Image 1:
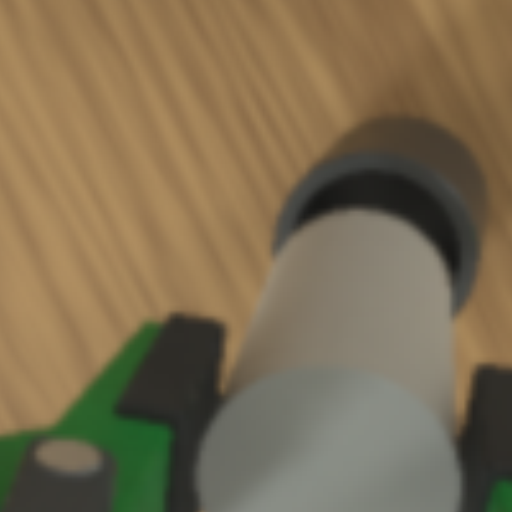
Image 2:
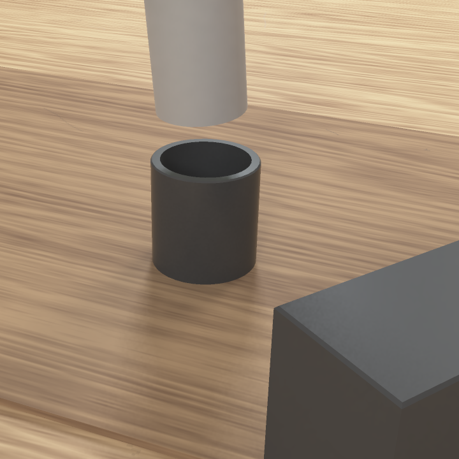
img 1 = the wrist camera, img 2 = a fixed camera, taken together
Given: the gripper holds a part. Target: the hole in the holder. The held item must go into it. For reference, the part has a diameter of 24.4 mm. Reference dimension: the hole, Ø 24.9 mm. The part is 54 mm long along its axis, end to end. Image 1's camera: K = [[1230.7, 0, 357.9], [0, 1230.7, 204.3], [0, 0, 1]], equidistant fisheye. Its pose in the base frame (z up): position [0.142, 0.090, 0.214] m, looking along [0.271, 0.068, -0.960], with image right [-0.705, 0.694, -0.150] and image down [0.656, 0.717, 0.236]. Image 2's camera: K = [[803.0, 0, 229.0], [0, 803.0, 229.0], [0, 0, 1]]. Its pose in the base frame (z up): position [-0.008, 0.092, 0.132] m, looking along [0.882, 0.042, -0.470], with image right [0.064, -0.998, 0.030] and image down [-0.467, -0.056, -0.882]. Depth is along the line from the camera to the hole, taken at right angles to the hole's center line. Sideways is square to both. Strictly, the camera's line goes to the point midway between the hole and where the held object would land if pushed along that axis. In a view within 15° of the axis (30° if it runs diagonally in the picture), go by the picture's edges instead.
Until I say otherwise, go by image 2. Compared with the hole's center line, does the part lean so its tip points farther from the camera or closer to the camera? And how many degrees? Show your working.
Tip at (201, 108)
20 mm back along its center line: (196, 34)
If it were straight, that would be at (202, 32)
The difference has a component of 1.1 px closer to the camera
At about 1.01 px/mm, that's 1.1 / 1.01 = 1.1 mm
Its tail end leans asin(1.1 / 20) = 3° that way, so its tip points farther from the camera
Answer: farther, 3°
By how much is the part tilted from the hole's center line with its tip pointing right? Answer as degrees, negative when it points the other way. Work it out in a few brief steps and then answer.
Tip at (201, 108)
20 mm back along its center line: (196, 34)
If it were straight, that would be at (202, 32)
The difference has a component of 6.4 px left
At about 3.96 px/mm, that's 6.4 / 3.96 = 1.6 mm
Its tail end leans asin(1.6 / 20) = 5° that way, so its tip points right
Answer: 5
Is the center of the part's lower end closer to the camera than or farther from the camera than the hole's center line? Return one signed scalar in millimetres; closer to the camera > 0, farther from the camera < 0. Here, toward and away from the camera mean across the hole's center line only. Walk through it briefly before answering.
Image 2: tip at (201, 108), hole at (205, 158)
Image 1: tip at (358, 299), hole at (374, 254)
Let g be the gap along the axis, d the offset away from image 2's camera, and s the offset to the right in image 2
s ≈ -1.4 mm
In image 2 it looks 13.4 mm out along the axis: 0.92 g + 0.39 d = 13.4
In image 1 it looks 6.3 mm out along the axis: 0.31 g + 0.92 d - 0.25 s = 6.3
Solving: g = 13.8 mm, d = 1.8 mm
Answer: -1.8
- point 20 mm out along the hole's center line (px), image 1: (352, 297)
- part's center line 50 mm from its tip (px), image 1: (330, 469)
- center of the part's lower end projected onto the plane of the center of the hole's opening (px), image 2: (200, 155)
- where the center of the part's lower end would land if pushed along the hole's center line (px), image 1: (372, 269)
